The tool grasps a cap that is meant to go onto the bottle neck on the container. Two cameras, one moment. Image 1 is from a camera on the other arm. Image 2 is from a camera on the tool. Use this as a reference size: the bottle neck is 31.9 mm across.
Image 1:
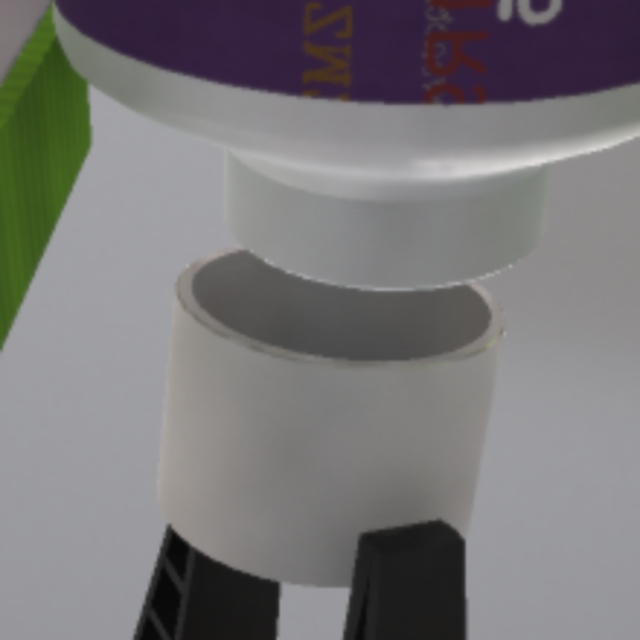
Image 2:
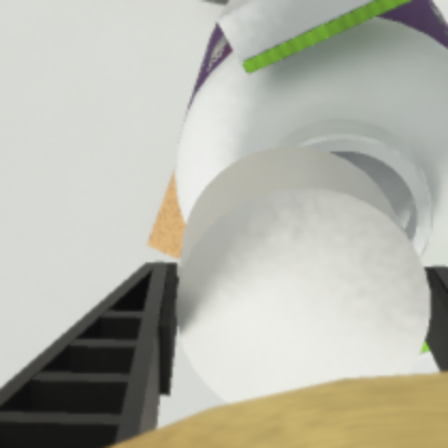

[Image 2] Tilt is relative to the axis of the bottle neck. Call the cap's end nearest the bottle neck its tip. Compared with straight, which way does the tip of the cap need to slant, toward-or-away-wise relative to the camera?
Toward the camera

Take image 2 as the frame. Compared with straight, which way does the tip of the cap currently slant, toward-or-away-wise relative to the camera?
Away from the camera

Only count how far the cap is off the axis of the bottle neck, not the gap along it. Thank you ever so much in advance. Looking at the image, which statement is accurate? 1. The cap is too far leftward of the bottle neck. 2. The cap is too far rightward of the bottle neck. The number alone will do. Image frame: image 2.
1
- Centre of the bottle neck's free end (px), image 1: [384, 218]
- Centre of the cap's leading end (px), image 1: [341, 297]
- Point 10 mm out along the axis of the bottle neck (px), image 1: [379, 305]
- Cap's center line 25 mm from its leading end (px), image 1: [315, 492]
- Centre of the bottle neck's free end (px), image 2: [341, 220]
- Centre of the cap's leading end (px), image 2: [290, 251]
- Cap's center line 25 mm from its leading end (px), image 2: [301, 306]
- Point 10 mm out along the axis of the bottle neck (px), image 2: [343, 244]
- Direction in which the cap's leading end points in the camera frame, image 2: [0.06, -0.24, 0.97]
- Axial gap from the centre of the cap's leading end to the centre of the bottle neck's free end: 13.5 mm
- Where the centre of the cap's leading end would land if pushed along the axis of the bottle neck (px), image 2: [290, 219]
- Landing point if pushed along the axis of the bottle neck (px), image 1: [346, 185]

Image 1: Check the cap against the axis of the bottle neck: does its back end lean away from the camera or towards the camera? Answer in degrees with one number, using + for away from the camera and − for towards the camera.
-7

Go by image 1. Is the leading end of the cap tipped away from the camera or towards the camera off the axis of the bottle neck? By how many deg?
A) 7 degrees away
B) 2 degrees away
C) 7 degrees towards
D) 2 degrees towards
A

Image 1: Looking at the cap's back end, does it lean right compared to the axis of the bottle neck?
No

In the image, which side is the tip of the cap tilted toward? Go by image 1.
Right
